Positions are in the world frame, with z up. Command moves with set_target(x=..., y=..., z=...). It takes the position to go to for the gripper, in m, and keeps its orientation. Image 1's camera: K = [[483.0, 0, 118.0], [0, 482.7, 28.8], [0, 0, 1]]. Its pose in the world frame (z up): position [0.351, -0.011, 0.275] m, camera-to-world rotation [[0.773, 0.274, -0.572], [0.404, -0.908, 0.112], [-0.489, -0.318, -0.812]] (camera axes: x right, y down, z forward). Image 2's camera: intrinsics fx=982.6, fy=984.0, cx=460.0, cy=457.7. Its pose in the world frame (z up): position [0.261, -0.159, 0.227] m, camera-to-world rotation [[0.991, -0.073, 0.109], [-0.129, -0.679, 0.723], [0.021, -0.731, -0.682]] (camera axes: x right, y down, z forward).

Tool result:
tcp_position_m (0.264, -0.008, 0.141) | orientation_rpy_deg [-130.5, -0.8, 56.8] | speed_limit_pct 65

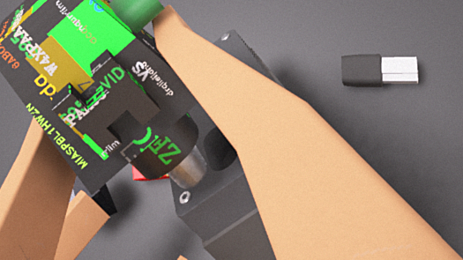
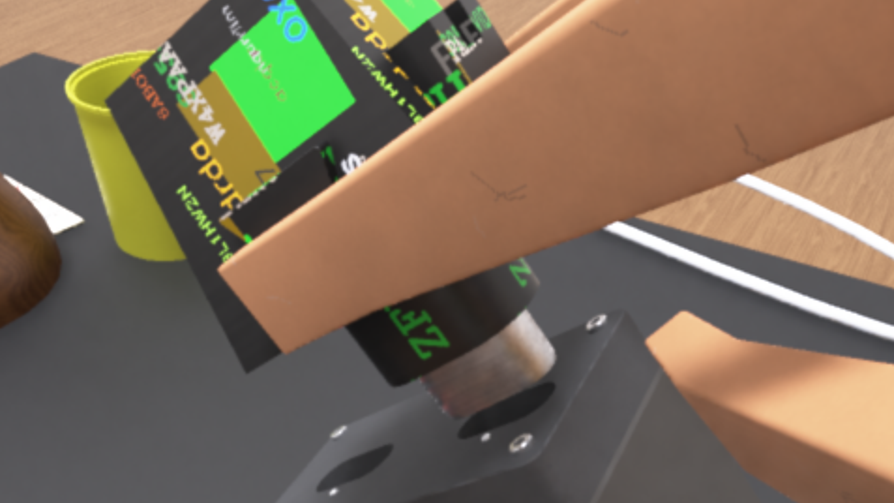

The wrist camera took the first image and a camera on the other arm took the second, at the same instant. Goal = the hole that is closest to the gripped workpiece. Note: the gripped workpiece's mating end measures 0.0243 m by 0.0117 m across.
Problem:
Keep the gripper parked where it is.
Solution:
set_target(x=0.264, y=-0.008, z=0.141)
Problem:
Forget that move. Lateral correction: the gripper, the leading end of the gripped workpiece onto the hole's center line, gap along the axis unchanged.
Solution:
set_target(x=0.262, y=0.005, z=0.134)
